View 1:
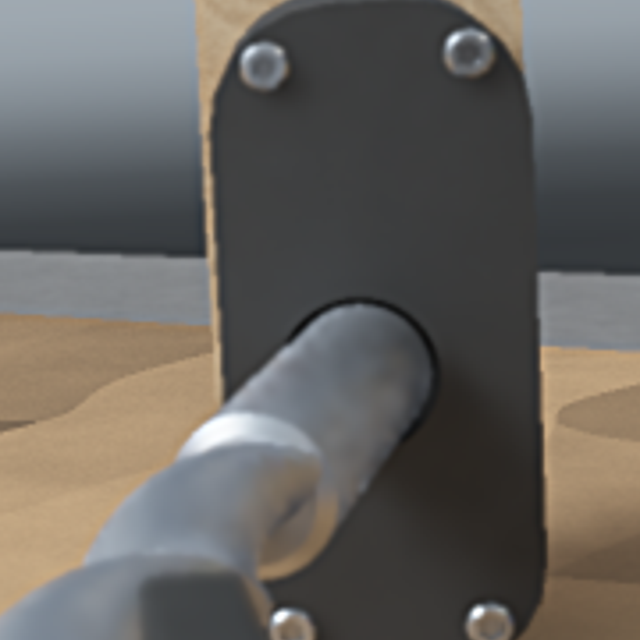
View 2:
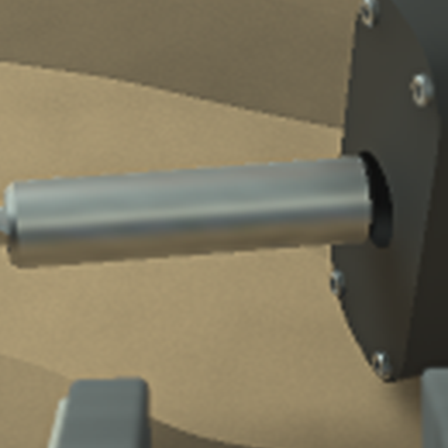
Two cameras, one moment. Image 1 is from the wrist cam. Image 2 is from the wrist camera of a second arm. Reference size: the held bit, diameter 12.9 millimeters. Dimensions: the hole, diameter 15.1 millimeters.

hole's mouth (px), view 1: (359, 376)
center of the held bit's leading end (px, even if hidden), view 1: (363, 369)
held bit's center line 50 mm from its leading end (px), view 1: (259, 489)
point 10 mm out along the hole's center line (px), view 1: (361, 396)
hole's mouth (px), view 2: (373, 199)
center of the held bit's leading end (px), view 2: (368, 198)
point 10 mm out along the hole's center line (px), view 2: (311, 212)
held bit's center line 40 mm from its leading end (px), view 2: (102, 218)
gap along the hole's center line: 1.1 mm
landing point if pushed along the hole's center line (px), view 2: (374, 197)
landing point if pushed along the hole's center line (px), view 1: (363, 367)

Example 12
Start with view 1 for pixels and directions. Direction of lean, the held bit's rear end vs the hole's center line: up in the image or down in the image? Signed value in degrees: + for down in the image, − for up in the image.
1

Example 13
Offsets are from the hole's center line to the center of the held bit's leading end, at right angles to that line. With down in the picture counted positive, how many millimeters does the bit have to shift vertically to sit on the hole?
0.9 mm

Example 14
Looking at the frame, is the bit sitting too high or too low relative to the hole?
Too high

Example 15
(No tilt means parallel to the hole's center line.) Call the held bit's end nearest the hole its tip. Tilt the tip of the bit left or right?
Left

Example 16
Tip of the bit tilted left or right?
Right
